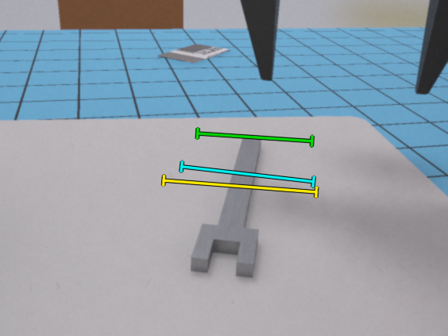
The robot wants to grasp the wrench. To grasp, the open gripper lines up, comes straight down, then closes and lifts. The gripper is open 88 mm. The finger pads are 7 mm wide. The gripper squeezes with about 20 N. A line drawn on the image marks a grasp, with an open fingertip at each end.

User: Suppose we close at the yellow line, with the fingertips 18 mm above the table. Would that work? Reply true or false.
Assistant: false
